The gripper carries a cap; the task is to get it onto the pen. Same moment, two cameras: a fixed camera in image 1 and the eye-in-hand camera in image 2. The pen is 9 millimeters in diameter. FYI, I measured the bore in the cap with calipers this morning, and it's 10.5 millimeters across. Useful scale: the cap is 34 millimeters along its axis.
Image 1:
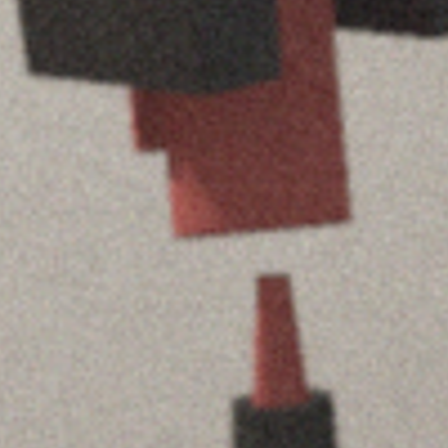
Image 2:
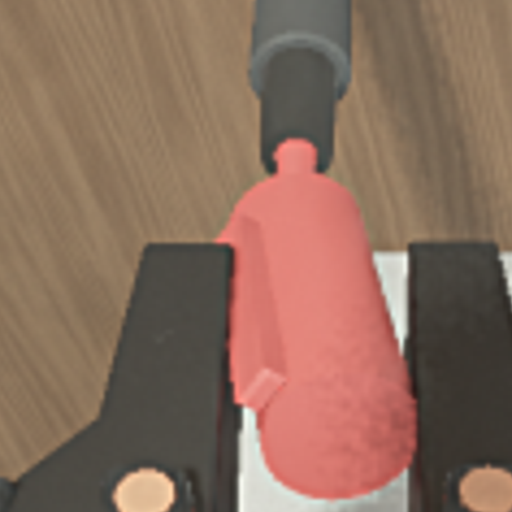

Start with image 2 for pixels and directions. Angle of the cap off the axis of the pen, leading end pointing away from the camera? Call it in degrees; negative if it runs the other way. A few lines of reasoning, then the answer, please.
If it were straight, the cap would be seen about 42° from end-on
It's seen about 32° from end-on
Its rear end leans 42 - 32 = 10° nearer to the camera, so its leading end points further from the camera
Answer: +10
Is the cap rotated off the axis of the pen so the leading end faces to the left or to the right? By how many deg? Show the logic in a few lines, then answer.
Leading end at x=295, y=229
30 mm back along its center line: x=335, y=409
If it were straight, that would be at x=288, y=455
The difference has a component of 44.6 px to the right
At about 11.31 px/mm, that's 44.6 / 11.31 = 3.9 mm
Its rear end leans asin(3.9 / 30) = 7° that way, so its leading end points to the left
Answer: Left, 7°
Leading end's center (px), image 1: x=263, y=231
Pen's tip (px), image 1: x=272, y=276
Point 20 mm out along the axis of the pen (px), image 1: x=253, y=20
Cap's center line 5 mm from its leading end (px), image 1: x=257, y=167
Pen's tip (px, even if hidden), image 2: x=294, y=214
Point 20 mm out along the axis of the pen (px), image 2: x=290, y=352
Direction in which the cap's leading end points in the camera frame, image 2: [-0.21, -0.61, 0.77]
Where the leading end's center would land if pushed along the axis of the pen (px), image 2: x=295, y=208
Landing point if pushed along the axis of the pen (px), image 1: x=266, y=274
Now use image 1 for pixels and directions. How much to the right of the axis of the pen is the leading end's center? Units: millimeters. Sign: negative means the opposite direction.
-0.5
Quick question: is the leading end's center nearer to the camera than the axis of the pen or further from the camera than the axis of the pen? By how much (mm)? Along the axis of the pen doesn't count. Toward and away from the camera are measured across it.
Further, 0.7 mm
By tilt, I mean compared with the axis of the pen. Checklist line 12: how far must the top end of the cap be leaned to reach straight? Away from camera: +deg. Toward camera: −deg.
-13°
